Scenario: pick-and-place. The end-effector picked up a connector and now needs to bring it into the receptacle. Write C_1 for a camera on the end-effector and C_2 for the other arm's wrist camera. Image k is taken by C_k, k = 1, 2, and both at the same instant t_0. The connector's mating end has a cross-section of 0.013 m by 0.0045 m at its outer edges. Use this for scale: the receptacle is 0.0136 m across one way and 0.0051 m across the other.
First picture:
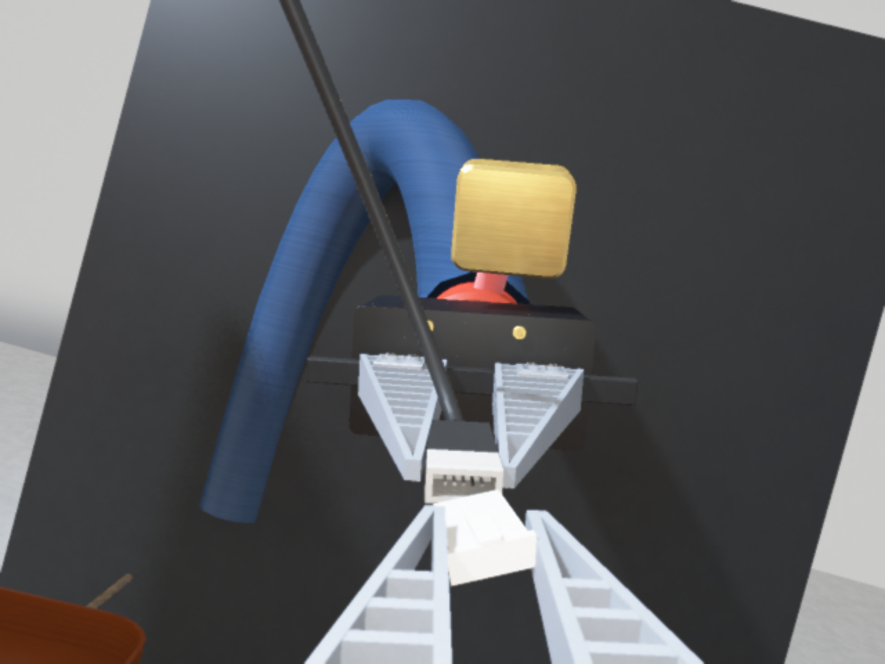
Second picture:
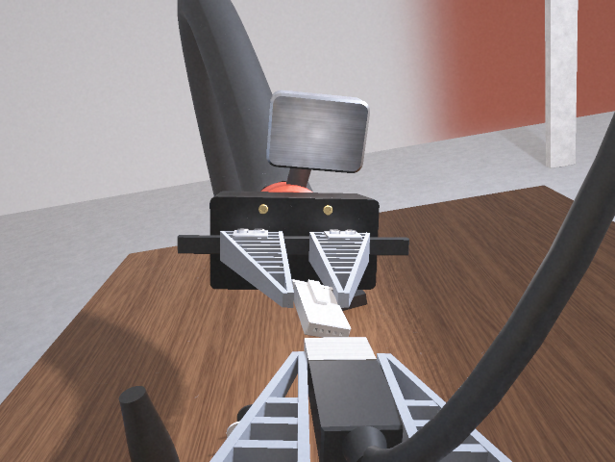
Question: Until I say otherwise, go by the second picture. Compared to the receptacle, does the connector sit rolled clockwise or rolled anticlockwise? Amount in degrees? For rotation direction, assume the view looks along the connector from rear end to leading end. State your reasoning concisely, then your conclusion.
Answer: Across its leading end, its midline runs from (306, 328) to (349, 335)
Matched to the receptacle, that would run from (306, 333) to (350, 330)
So it's rolled about 14° anticlockwise
Final answer: Anticlockwise, 14°
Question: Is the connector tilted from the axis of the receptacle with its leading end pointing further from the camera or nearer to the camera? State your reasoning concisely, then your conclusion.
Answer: Leading end at (328, 332)
20 mm back along its center line: (315, 301)
If it were straight, that would be at (320, 307)
The difference has a component of 7.3 px nearer to the camera
At about 2.88 px/mm, that's 7.3 / 2.88 = 2.5 mm
Its rear end leans asin(2.5 / 20) = 7° that way, so its leading end points further from the camera
Final answer: Further
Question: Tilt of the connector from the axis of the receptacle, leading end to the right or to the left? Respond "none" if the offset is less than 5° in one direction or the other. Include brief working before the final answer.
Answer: Leading end at (328, 332)
20 mm back along its center line: (315, 301)
If it were straight, that would be at (320, 307)
The difference has a component of 3.2 px to the left
At about 3.06 px/mm, that's 3.2 / 3.06 = 1.0 mm
Its rear end leans asin(1.0 / 20) = 3° that way, so its leading end points to the right
Final answer: none
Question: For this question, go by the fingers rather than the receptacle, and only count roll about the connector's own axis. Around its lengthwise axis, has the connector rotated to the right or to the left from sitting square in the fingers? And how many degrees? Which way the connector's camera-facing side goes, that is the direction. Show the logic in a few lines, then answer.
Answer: Across its leading end, its midline runs from (306, 328) to (349, 335)
Square in the fingers, that would run from (306, 333) to (350, 330)
So it's rolled about 14° to the right
Final answer: Right, 14°
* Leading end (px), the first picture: (467, 507)
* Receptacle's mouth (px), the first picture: (464, 486)
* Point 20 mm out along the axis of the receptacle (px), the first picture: (468, 524)
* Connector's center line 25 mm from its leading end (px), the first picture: (489, 551)
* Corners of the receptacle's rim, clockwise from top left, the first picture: (433, 473), (496, 477), (494, 499), (431, 496)
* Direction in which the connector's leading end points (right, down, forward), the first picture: [-0.11, -0.04, 0.99]
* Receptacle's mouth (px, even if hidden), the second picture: (334, 351)
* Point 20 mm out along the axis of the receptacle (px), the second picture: (325, 321)
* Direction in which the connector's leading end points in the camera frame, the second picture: [0.17, 0.31, -0.94]
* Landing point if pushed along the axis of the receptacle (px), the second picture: (334, 350)
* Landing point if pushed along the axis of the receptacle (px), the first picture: (465, 486)
